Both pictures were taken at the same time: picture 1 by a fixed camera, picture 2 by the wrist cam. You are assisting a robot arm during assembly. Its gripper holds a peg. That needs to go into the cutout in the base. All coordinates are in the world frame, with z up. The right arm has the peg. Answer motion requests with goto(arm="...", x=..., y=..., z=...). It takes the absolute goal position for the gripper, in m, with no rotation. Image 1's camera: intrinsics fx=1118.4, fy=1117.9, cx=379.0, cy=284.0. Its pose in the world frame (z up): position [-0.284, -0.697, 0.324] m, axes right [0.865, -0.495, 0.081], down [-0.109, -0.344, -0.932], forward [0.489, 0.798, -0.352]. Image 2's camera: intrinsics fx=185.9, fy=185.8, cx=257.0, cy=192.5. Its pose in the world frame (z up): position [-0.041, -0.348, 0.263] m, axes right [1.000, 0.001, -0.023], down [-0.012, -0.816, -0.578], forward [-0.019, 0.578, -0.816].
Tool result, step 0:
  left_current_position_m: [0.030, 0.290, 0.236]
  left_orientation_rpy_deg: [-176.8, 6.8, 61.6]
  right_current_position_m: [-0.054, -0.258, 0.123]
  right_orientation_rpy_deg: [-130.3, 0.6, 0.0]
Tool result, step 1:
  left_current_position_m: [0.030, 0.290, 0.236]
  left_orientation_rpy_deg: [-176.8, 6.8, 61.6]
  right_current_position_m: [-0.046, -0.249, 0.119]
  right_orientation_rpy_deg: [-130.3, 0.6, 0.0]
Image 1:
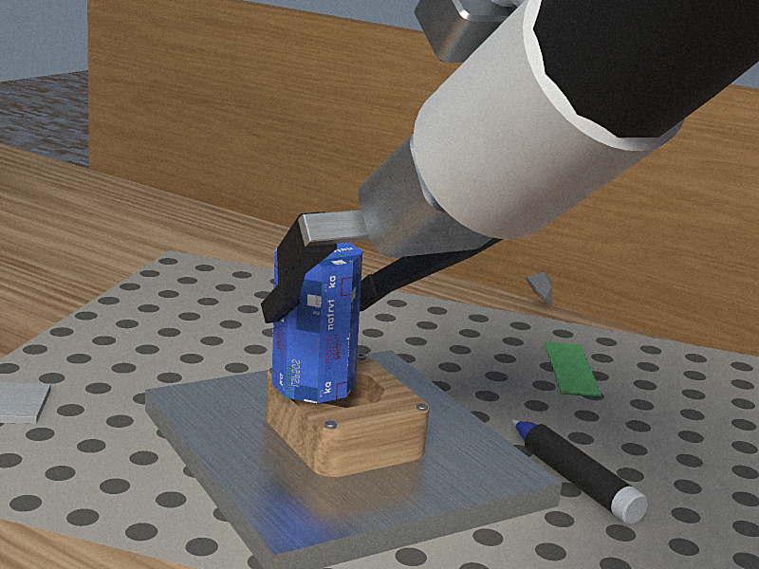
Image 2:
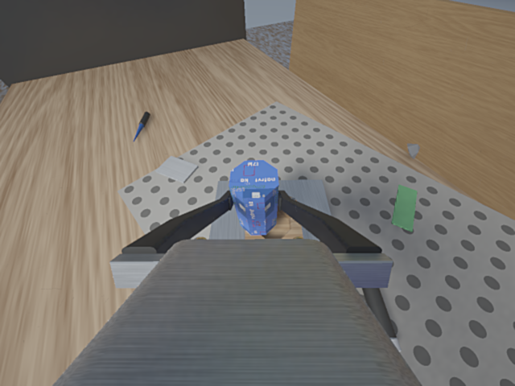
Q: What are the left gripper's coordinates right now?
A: [0.030, 0.290, 0.236]
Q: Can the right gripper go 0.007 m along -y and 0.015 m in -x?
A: goto(arm="right", x=-0.061, y=-0.256, z=0.119)
